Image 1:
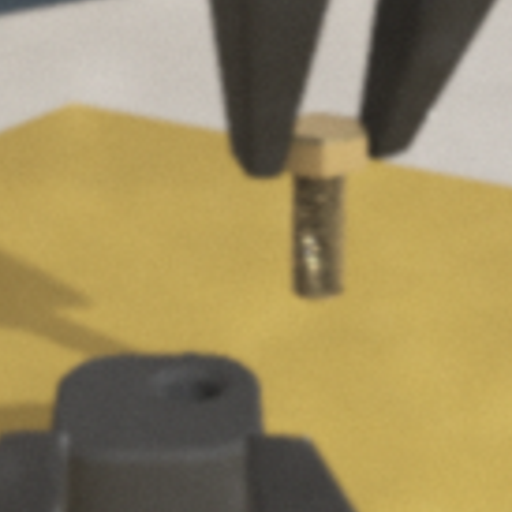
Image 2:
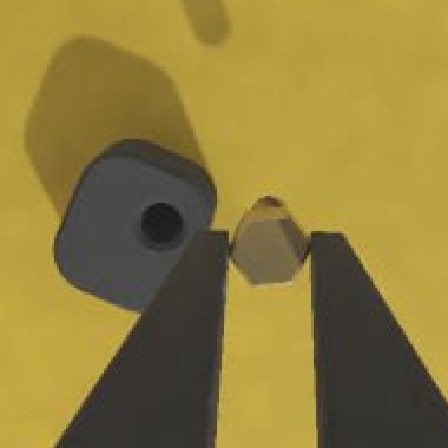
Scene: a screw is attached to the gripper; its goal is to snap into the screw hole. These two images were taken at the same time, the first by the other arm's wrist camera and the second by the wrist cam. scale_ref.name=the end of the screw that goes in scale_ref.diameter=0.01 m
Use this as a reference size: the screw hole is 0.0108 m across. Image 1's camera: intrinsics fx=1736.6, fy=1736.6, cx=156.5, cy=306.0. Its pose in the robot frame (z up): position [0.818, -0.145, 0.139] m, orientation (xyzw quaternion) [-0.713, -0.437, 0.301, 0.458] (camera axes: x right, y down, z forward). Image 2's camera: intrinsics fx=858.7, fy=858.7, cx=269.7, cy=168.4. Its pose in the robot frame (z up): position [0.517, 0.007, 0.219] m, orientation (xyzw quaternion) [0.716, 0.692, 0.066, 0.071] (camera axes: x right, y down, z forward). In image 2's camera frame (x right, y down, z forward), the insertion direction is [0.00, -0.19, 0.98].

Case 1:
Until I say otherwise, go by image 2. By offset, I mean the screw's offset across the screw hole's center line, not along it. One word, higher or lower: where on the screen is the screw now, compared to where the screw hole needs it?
higher
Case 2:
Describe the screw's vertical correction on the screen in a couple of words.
Move it down
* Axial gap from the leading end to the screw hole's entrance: 10 mm
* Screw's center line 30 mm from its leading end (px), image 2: (269, 250)
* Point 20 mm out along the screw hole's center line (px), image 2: (149, 246)
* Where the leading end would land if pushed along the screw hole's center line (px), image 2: (269, 205)
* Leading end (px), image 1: (317, 291)
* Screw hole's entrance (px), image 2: (160, 224)
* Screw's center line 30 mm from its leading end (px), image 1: (319, 132)
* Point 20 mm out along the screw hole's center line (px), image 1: (187, 277)
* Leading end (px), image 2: (269, 215)
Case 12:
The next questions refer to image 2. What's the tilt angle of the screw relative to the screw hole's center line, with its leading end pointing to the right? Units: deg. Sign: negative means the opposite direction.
0
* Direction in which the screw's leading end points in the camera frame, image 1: [0.02, 0.92, 0.40]
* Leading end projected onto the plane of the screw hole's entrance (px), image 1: (316, 341)
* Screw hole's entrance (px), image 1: (190, 383)
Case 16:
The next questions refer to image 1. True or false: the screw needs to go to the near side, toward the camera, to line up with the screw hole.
True
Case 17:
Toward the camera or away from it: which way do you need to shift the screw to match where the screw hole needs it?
Toward
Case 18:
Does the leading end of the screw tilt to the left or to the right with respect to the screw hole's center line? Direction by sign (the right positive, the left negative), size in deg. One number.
0
